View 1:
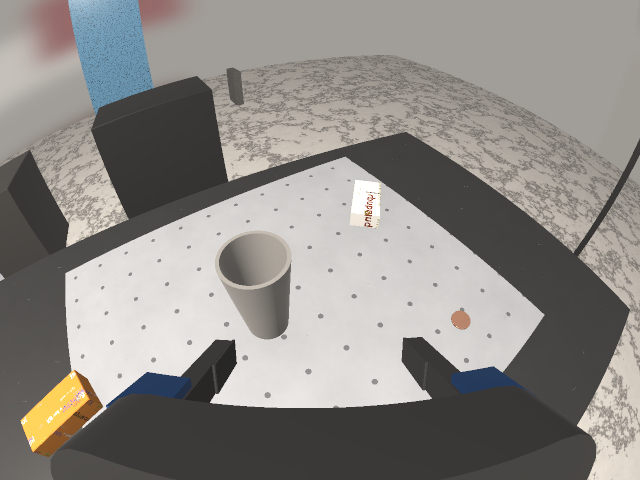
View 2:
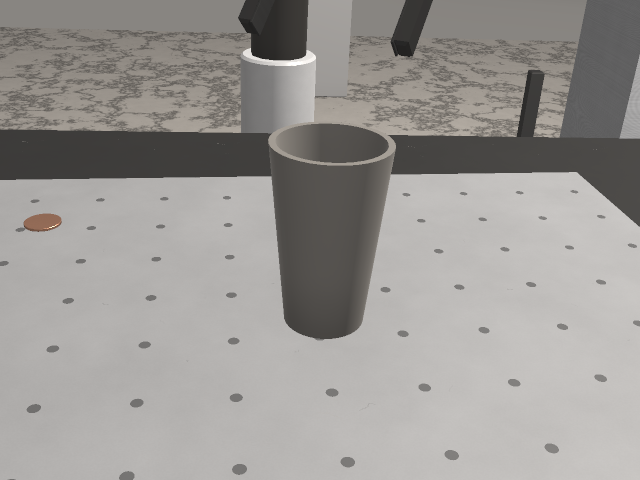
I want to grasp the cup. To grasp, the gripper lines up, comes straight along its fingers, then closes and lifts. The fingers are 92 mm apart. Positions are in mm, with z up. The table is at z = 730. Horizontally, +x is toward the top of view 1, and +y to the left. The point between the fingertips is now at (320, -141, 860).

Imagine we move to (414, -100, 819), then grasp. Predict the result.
It's held firmly, and lifts cleanly.
